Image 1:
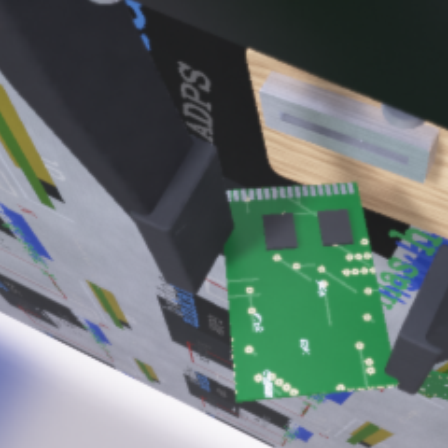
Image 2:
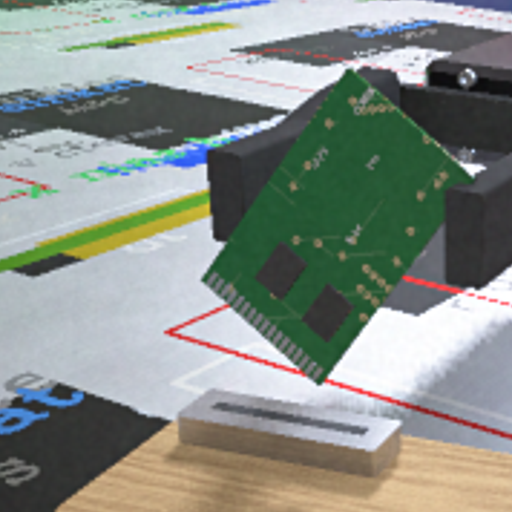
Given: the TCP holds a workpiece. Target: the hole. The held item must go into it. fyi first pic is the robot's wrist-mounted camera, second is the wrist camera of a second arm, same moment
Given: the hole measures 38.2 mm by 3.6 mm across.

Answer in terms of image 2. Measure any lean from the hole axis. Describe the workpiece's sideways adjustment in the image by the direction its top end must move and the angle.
Left, 33°
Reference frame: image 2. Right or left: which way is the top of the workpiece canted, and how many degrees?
Right, 33 degrees
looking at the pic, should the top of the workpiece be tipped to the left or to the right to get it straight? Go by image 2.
left
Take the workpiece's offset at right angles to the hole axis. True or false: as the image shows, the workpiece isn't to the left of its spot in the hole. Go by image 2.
False
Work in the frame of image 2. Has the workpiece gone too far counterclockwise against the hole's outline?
No
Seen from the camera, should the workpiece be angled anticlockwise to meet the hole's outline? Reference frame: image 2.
Yes
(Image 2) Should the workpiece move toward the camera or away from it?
toward
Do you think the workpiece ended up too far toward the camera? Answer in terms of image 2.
No
